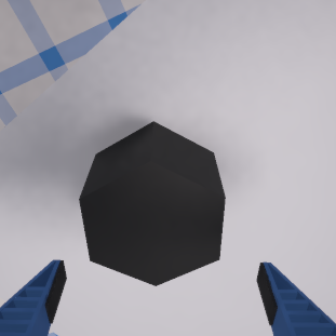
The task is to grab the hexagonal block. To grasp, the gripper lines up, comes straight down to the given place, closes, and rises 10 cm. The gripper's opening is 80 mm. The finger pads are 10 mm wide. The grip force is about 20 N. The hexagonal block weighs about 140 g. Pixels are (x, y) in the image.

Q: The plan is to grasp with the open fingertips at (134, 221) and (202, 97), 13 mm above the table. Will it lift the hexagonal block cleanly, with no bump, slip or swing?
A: No
